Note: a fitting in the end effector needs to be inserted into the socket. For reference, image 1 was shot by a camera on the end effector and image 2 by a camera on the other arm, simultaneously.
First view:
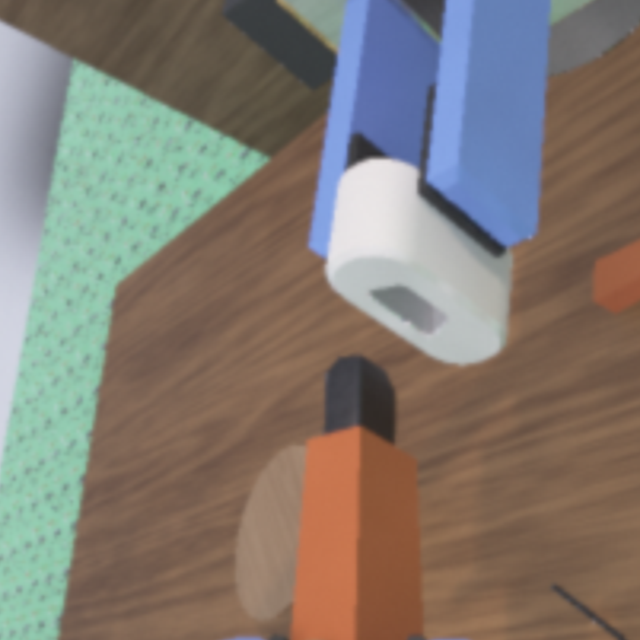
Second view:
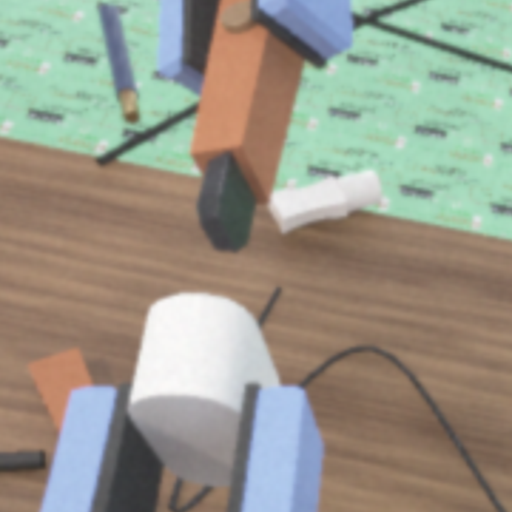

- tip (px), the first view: (365, 366)
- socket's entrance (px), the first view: (412, 309)
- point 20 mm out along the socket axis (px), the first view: (399, 427)
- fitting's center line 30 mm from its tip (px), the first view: (361, 574)
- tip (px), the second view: (217, 236)
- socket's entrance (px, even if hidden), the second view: (217, 342)
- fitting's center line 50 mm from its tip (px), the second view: (263, 36)
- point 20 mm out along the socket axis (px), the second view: (236, 235)
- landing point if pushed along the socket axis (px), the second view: (203, 315)
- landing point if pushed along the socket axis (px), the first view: (375, 282)

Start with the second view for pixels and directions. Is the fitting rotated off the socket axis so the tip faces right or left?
left

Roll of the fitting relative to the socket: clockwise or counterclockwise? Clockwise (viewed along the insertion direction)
clockwise

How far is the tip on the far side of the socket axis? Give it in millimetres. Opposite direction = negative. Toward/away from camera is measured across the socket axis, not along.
-7

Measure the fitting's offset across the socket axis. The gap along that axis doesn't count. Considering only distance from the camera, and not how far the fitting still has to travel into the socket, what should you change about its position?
Move it farther from the camera

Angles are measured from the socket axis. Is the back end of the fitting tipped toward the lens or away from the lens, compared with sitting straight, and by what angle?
Away from the lens, 6°

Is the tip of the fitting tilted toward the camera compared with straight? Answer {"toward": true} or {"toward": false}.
{"toward": true}

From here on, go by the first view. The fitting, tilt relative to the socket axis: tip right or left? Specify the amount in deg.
left, 5 degrees

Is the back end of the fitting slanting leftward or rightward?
It slants rightward.
